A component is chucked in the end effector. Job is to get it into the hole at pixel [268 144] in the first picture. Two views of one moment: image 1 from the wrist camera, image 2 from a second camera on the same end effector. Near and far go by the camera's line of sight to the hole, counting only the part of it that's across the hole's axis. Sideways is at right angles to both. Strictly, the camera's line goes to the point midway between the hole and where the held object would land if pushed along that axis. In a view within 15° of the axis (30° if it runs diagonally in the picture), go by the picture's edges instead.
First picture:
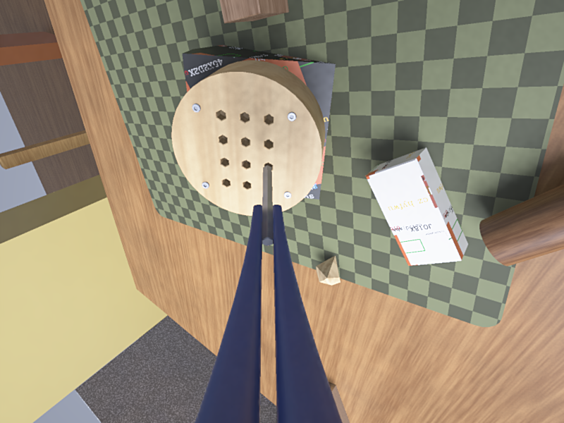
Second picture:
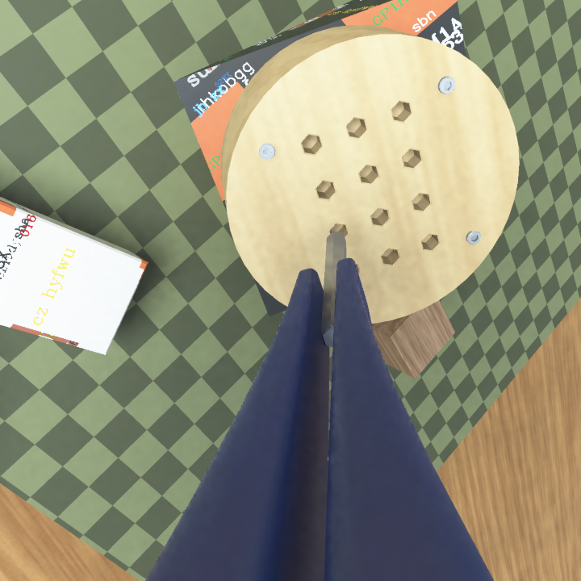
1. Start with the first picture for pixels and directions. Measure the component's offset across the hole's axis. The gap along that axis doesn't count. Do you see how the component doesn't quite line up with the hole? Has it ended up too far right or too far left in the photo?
It's ended up too far right.
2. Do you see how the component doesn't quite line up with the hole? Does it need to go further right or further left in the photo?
It needs to go further left.
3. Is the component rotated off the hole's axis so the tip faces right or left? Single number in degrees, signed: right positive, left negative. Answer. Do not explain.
-13
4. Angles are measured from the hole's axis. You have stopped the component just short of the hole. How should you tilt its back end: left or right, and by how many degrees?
Left, 13°
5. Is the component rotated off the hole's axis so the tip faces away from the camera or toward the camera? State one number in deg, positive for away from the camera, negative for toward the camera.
-1
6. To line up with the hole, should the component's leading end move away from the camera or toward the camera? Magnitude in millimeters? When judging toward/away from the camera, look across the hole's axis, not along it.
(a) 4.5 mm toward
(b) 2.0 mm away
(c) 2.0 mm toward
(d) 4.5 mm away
a
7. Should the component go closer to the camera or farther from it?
Closer
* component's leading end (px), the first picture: (267, 169)
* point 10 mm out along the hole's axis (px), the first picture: (264, 152)
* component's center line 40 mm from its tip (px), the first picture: (267, 227)
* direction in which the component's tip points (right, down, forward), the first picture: [-0.04, -0.66, 0.75]
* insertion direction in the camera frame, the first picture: [0.17, -0.56, 0.81]
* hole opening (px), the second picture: (339, 232)
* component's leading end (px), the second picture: (336, 239)
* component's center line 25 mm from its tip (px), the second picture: (335, 282)
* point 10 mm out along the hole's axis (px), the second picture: (347, 247)
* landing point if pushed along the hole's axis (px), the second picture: (323, 217)
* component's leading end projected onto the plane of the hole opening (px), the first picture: (273, 155)
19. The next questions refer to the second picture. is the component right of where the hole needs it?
no
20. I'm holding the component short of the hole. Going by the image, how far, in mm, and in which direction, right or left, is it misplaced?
1.4 mm, left
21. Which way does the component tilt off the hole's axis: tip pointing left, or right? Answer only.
right
